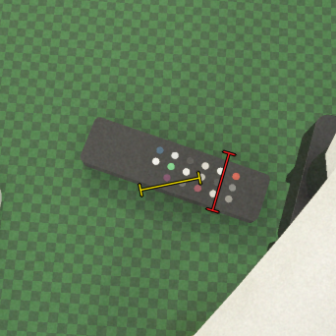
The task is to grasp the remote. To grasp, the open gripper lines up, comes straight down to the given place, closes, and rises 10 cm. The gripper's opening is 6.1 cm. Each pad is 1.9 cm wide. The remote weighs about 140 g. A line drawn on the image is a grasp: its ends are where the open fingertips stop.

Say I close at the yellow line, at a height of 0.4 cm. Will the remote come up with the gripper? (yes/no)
no
